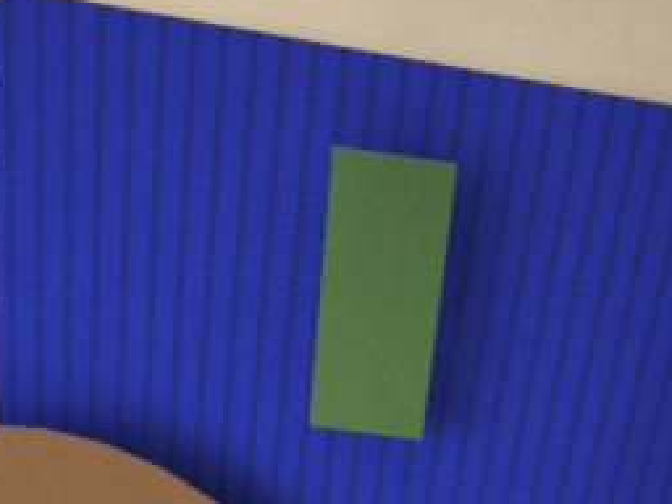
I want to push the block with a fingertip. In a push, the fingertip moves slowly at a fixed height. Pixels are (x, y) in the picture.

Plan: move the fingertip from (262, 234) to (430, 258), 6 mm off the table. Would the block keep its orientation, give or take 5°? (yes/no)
no
